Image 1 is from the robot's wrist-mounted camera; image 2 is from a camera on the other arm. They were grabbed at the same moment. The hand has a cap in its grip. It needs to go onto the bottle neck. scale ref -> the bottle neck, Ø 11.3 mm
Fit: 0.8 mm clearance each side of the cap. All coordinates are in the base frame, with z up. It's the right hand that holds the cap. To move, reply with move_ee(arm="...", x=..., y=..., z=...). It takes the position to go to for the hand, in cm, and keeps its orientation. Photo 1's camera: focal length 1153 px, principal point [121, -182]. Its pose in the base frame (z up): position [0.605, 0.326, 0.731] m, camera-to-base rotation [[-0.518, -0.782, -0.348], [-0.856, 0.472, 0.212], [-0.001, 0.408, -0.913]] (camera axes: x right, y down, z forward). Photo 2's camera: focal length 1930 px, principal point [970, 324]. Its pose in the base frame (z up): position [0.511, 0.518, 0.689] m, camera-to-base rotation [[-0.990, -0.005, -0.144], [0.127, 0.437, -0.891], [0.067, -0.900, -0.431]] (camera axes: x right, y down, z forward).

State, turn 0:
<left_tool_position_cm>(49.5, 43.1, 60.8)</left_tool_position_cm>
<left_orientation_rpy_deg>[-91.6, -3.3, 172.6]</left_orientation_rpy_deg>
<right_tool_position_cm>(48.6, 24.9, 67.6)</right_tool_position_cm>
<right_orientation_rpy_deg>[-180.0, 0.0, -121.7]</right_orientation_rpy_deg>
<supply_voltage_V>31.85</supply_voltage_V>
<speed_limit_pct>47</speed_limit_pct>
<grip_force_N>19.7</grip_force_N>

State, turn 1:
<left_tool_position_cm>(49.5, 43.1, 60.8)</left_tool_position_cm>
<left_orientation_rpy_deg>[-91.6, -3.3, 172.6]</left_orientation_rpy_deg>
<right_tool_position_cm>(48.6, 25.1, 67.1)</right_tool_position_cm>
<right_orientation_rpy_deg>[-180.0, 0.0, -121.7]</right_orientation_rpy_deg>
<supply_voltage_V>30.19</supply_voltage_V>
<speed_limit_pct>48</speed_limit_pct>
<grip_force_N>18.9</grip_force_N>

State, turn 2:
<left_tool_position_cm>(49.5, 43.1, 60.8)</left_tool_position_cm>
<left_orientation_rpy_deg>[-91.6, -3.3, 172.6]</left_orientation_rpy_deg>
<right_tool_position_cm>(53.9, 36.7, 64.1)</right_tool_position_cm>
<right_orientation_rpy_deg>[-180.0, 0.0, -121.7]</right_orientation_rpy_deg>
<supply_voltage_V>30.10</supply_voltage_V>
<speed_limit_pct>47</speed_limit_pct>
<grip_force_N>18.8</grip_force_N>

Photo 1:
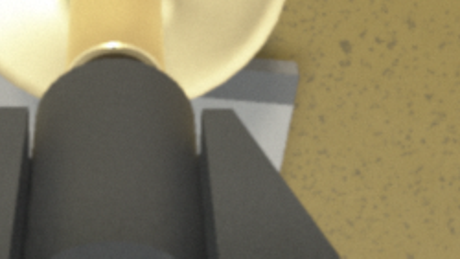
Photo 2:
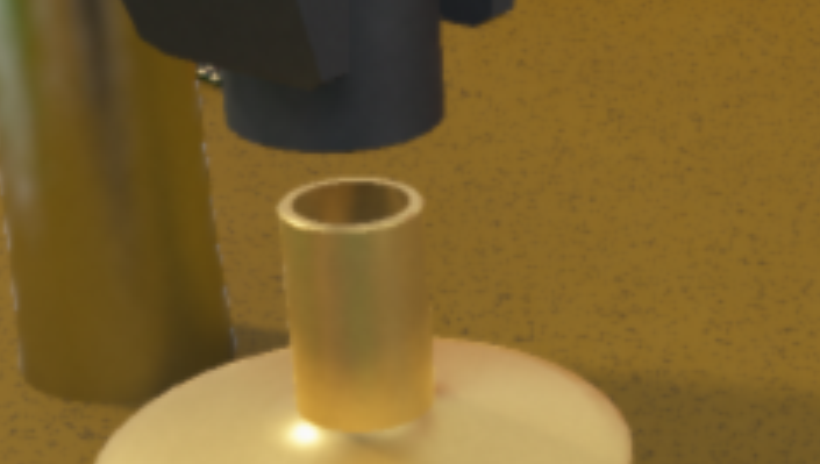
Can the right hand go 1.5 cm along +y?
move_ee(arm="right", x=53.9, y=38.2, z=64.1)
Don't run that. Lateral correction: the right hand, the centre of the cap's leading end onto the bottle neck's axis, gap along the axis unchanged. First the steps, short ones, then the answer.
Now at (53.9, 36.7, 64.1)
Move by (-0.1, 0.0, 0.0)
x: 53.9 - 0.1 = 53.8
y: 36.7 + 0.0 = 36.7
z: 64.1 + 0.0 = 64.1
Answer: move_ee(arm="right", x=53.8, y=36.7, z=64.1)
